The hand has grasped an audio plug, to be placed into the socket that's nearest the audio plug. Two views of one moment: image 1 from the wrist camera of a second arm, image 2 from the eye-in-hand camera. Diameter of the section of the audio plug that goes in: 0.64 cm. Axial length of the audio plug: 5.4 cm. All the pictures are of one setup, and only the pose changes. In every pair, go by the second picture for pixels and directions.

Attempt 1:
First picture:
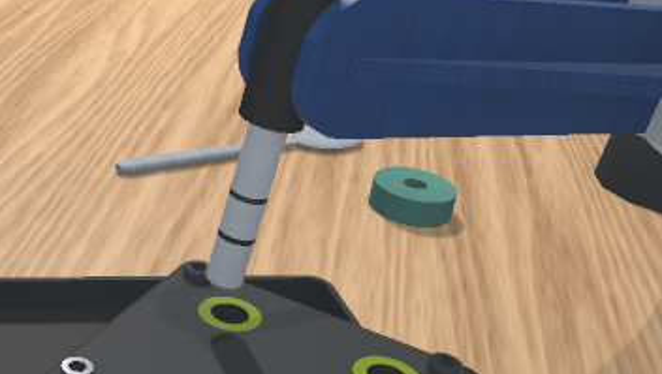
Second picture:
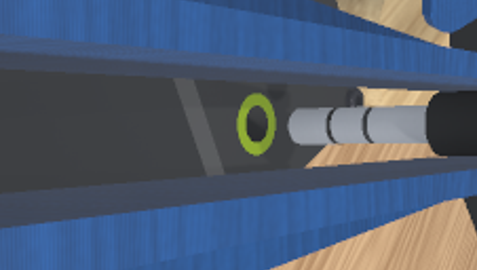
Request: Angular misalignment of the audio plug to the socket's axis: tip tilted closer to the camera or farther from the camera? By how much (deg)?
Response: Farther, 7°

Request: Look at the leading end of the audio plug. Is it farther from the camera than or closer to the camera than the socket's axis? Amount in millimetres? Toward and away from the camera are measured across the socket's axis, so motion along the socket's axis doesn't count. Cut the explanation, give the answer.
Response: Farther, 2.5 mm

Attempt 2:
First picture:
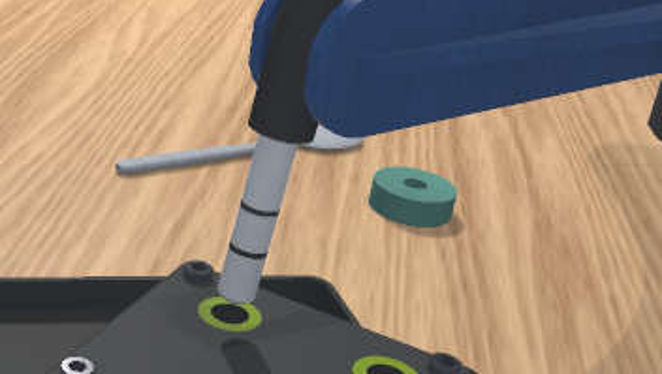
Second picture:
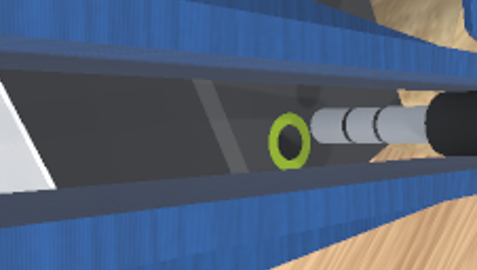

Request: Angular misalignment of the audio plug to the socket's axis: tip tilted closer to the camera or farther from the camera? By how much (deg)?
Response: Farther, 7°

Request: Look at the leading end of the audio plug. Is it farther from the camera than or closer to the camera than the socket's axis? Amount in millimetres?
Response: Farther, 2.2 mm

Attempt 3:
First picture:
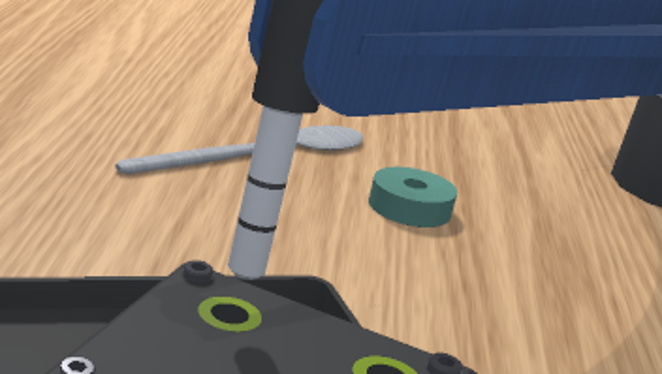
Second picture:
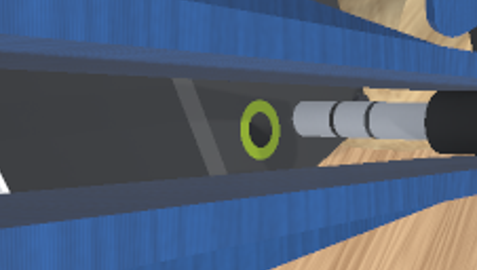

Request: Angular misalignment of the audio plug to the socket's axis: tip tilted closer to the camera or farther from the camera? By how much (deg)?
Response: Farther, 6°

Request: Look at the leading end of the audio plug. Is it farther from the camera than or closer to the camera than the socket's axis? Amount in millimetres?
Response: 0.0 mm

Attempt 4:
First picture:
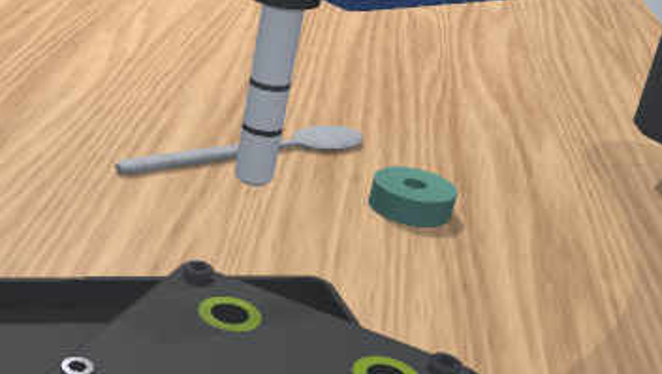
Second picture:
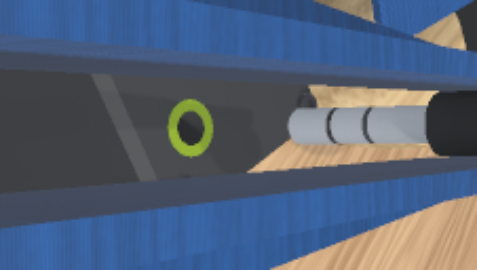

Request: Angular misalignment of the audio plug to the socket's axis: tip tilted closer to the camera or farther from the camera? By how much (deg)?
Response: 0°

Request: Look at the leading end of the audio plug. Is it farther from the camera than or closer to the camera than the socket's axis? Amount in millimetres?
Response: 0.0 mm

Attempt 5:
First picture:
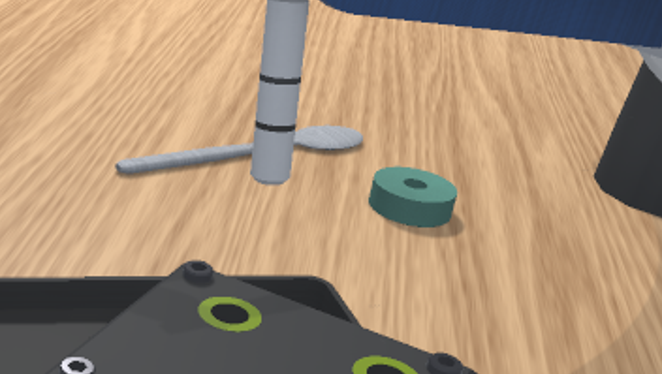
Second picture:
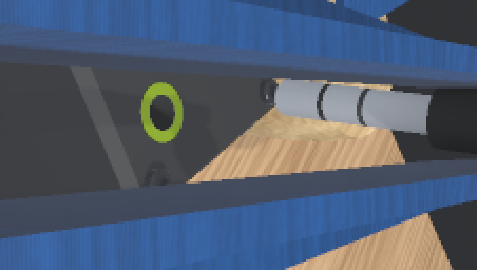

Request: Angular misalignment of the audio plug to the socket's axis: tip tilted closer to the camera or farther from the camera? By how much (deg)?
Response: Farther, 2°

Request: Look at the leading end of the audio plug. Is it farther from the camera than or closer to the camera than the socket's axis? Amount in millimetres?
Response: Closer, 1.4 mm
